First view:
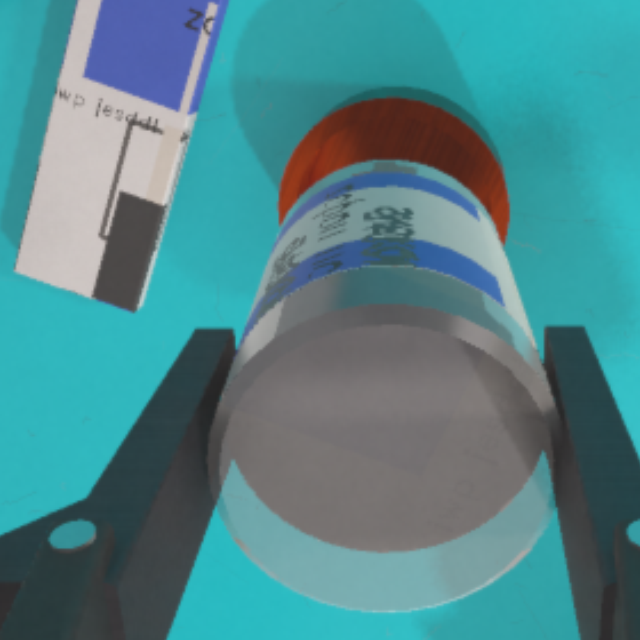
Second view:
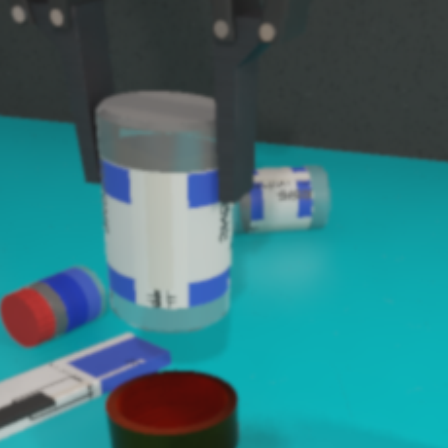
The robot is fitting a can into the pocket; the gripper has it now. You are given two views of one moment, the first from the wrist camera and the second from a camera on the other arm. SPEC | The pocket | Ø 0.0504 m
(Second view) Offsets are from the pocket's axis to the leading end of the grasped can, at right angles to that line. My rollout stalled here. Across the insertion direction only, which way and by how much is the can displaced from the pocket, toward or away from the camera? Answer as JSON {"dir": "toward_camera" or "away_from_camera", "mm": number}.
{"dir": "toward_camera", "mm": 1}
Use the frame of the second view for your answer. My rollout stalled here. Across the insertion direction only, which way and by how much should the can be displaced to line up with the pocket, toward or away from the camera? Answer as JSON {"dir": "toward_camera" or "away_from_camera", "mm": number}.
{"dir": "away_from_camera", "mm": 1}
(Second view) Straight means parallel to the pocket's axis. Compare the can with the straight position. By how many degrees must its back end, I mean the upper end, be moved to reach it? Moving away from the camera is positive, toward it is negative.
+4.6°
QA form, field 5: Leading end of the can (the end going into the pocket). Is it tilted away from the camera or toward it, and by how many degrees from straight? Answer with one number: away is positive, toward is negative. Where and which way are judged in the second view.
4.6°
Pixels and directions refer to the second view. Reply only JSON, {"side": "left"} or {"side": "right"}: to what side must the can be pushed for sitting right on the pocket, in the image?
{"side": "left"}
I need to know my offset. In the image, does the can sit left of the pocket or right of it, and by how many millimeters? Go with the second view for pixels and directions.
Right of it, 2 mm
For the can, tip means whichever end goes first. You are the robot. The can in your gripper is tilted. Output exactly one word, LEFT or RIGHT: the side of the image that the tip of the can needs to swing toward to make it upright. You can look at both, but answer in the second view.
RIGHT
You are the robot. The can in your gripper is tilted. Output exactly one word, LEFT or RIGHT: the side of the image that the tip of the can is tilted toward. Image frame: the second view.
LEFT
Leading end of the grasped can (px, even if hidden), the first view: [388, 269]
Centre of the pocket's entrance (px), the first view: [393, 213]
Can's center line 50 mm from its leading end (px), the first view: [388, 380]
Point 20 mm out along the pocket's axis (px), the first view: [386, 235]
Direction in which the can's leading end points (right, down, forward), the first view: [-0.03, -0.34, 0.94]
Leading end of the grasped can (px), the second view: [170, 307]
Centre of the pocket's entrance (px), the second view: [172, 399]
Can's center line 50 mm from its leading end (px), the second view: [167, 184]
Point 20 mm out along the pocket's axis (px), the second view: [169, 359]
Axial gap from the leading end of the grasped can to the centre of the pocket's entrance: 45 mm
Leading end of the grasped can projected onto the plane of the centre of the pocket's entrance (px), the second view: [177, 400]
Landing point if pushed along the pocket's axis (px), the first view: [403, 213]
